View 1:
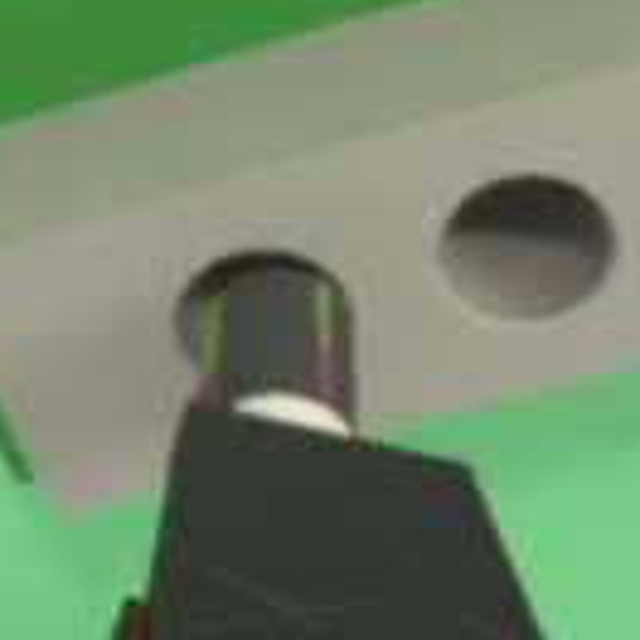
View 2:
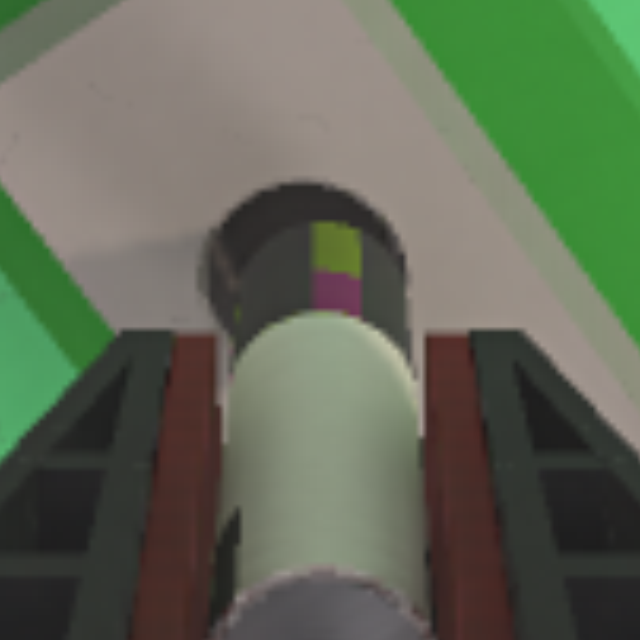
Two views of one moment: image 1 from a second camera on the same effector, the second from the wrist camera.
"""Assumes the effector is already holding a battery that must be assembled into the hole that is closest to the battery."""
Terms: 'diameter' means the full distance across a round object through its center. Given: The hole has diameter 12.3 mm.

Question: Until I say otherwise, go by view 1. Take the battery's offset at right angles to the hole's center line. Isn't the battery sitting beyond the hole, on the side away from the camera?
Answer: No

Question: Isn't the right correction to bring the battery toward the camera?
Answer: No

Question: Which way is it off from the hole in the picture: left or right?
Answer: Right

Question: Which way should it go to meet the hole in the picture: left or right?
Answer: Left
